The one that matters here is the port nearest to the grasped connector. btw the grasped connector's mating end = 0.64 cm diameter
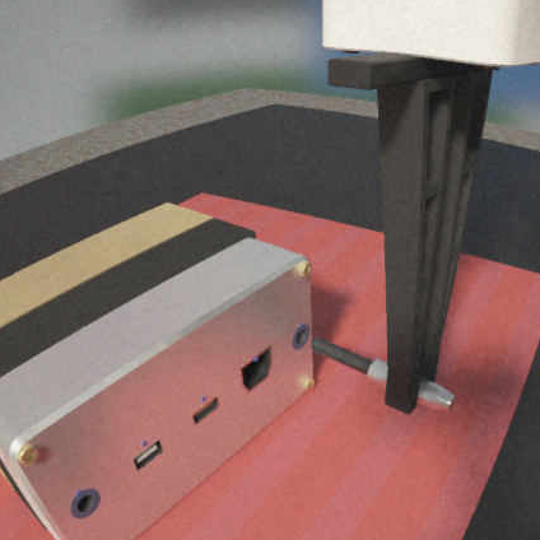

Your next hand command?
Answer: It's lined up and straight, so slide it straight in.
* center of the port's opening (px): [301, 337]
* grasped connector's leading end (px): [314, 343]
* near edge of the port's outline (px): [297, 335]
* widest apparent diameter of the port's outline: 16 px
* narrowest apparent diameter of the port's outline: 8 px
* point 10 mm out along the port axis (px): [319, 345]
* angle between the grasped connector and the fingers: 90 deg
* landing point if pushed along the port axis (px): [301, 337]
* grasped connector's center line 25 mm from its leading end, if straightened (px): [363, 365]
